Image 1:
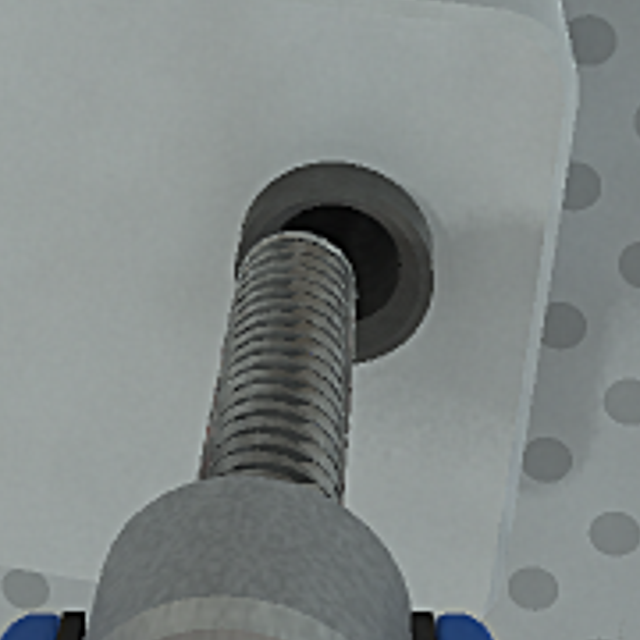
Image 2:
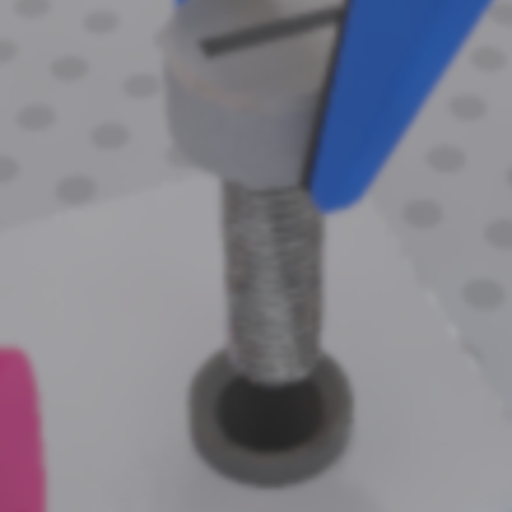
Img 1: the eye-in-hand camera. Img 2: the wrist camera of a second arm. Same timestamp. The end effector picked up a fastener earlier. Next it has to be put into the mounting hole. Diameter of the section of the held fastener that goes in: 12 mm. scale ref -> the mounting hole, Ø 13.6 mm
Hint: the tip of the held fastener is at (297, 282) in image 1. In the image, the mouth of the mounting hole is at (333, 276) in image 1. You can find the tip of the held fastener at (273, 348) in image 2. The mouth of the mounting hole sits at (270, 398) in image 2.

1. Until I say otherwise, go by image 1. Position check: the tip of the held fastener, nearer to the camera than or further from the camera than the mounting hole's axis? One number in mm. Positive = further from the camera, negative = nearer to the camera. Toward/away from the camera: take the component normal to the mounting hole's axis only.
-2.0

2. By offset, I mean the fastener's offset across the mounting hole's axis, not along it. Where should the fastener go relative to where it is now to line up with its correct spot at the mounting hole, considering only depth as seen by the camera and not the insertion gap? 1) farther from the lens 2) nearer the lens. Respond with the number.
1
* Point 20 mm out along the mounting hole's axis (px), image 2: (269, 287)
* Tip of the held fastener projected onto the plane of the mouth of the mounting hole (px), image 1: (301, 254)
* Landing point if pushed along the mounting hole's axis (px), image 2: (274, 373)

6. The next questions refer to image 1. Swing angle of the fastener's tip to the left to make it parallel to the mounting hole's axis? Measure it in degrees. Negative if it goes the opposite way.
0.0

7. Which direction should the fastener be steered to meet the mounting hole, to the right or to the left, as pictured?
It should be steered to the right.
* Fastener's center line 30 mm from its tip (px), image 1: (266, 522)
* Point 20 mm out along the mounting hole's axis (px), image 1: (321, 416)
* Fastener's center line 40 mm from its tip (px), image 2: (273, 102)
